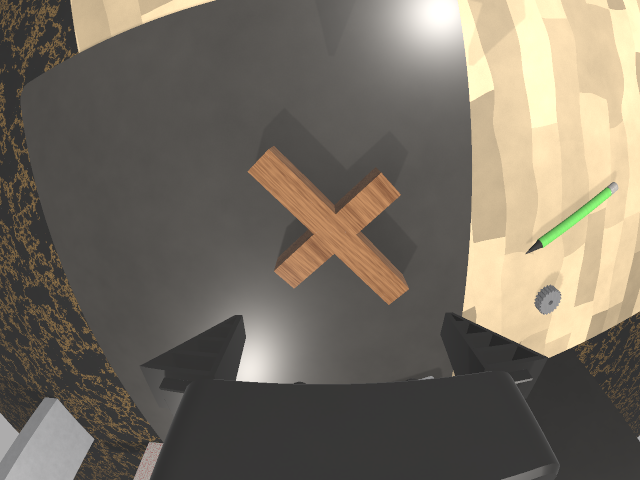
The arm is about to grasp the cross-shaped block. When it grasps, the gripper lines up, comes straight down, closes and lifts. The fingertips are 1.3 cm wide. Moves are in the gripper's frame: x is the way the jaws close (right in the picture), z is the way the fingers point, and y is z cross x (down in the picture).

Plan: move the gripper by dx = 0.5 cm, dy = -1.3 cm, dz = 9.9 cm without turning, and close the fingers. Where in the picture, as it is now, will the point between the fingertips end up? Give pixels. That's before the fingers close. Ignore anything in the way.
[344, 224]

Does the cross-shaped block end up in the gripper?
Yes.
